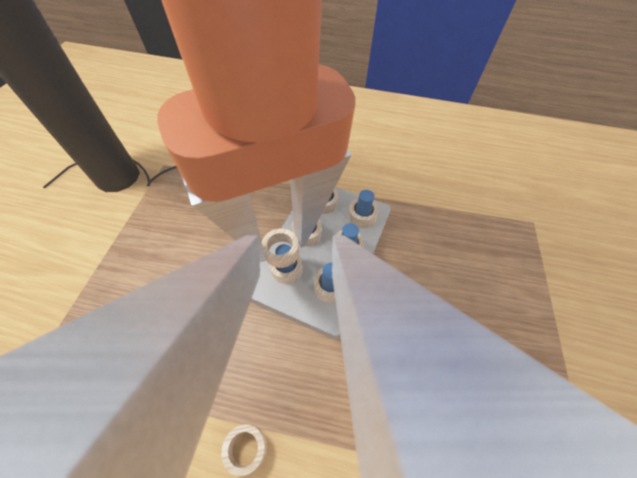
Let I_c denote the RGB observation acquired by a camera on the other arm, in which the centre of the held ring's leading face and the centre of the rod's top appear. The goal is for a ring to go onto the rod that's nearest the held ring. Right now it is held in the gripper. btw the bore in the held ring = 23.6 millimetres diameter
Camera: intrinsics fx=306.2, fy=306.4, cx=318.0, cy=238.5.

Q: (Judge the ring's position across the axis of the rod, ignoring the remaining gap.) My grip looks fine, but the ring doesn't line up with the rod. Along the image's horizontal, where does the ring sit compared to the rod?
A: To the left of it.
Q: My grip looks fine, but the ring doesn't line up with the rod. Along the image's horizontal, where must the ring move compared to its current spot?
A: To the right of it.
